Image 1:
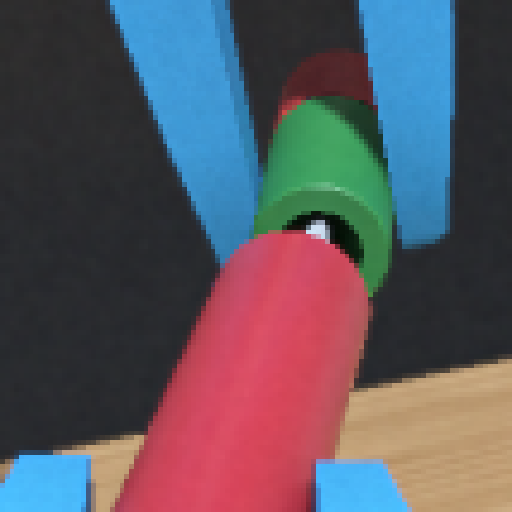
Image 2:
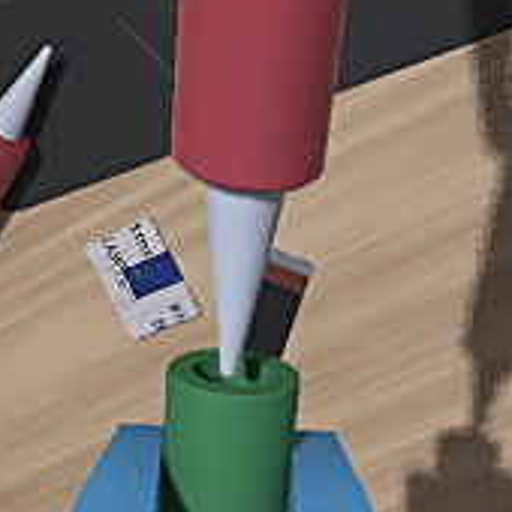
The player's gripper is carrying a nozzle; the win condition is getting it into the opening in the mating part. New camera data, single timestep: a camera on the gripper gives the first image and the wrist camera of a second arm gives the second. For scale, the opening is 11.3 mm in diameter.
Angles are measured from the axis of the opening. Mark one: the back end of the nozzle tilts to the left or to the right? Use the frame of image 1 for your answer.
left
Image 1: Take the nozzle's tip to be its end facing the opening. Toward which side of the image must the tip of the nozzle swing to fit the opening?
Left
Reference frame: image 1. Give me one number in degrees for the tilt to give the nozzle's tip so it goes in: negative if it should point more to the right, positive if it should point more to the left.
+3°
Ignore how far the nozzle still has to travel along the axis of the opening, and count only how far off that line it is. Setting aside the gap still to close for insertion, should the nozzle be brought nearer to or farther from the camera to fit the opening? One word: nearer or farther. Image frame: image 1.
farther
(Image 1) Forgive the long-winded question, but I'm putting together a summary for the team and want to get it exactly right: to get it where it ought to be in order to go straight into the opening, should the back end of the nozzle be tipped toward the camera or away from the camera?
Away
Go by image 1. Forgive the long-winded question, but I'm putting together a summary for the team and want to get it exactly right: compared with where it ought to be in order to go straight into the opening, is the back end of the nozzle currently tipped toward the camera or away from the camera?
Toward
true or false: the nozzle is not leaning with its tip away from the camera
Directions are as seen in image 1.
false
